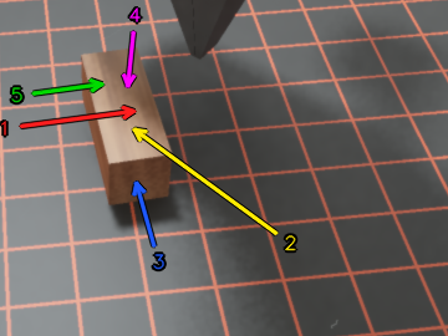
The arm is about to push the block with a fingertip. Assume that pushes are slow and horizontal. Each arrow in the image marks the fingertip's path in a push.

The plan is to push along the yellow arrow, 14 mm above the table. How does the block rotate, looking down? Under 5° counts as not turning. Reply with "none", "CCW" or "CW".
CW
